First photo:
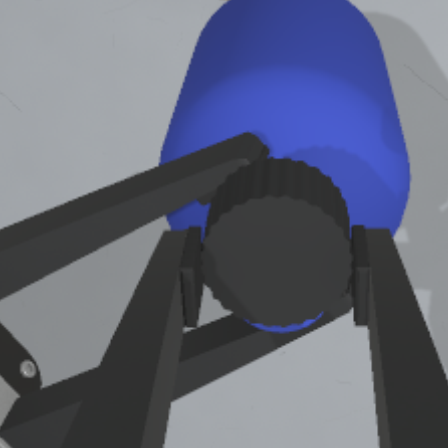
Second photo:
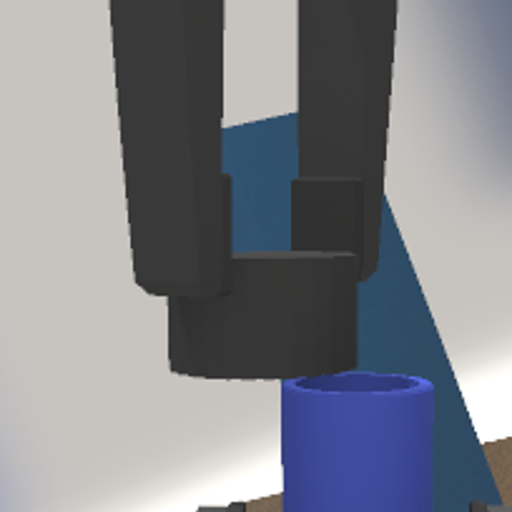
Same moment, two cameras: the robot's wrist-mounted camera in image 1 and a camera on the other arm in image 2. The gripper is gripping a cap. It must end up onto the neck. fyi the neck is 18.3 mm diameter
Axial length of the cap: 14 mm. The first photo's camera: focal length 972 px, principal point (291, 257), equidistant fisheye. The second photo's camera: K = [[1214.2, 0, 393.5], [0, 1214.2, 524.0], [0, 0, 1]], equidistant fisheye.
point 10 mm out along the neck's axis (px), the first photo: (278, 322)
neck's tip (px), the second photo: (357, 382)
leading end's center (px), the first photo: (278, 221)
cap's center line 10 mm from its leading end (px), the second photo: (262, 287)
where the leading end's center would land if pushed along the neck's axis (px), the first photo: (278, 218)
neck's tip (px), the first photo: (279, 291)
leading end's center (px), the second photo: (263, 366)
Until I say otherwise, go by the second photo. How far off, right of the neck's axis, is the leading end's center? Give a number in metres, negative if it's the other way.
-0.0115
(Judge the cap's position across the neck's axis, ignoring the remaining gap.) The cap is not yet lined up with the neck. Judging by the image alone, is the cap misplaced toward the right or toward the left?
Toward the left
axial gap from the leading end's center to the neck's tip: 0.0009 m
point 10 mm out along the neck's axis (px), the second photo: (357, 299)
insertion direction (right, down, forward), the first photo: [0.01, -0.50, 0.87]
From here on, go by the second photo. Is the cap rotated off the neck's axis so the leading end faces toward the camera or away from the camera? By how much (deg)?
0°
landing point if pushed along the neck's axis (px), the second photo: (263, 373)
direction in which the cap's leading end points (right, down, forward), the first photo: [0.01, -0.50, 0.87]
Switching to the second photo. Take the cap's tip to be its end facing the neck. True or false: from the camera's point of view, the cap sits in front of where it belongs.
False
